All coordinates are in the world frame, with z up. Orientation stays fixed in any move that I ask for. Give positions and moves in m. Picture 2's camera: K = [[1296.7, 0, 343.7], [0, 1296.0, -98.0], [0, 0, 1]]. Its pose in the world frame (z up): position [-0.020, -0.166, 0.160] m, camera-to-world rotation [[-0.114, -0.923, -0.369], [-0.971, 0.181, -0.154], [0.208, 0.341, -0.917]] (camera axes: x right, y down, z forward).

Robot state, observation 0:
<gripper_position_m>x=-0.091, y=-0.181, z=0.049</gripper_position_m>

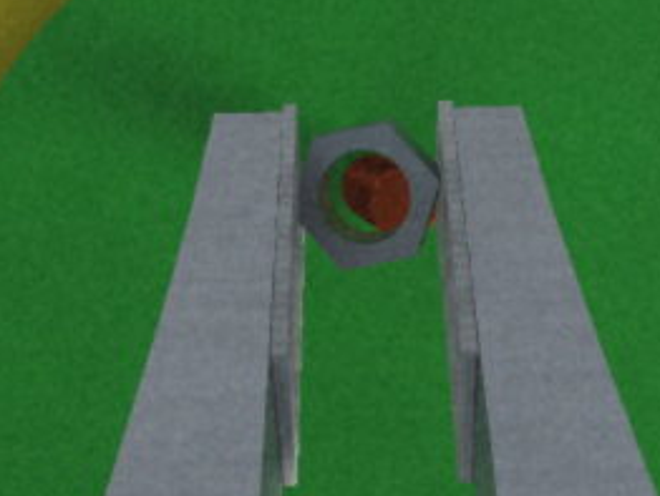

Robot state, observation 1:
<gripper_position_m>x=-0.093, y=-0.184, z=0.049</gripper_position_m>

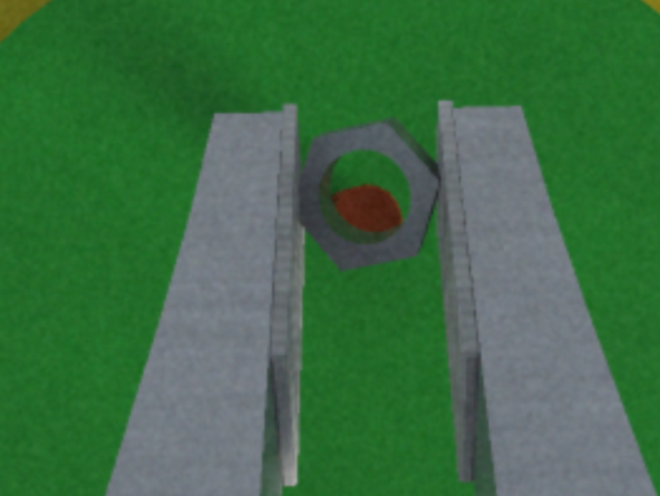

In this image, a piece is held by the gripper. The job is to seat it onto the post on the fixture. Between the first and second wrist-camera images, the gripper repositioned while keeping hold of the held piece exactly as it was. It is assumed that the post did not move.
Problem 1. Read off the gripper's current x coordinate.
-0.093 m

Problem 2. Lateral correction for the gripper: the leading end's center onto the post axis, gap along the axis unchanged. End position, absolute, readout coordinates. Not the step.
x=-0.096, y=-0.184, z=0.051

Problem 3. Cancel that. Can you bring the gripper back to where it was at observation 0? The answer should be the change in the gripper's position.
x=0.002, y=0.003, z=0.000
